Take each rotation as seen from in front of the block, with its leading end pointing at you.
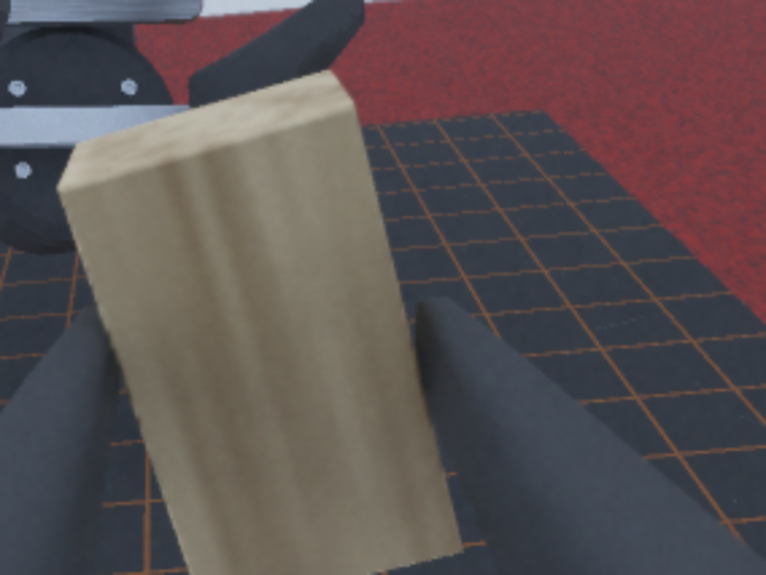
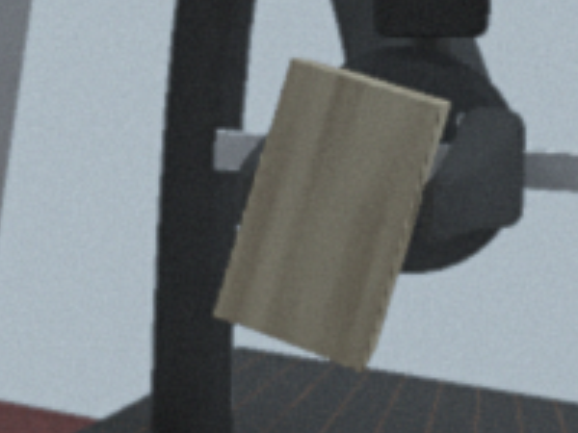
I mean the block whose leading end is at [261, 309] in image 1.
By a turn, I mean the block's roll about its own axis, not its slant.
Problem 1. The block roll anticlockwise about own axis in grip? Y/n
No
